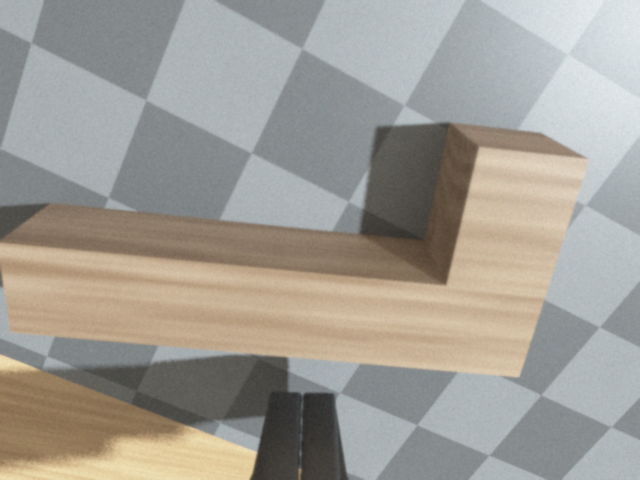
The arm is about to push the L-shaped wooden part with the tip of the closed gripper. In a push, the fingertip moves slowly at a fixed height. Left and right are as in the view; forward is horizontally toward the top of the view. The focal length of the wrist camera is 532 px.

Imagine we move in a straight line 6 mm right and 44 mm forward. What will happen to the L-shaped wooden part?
It slides along with almost no turn.
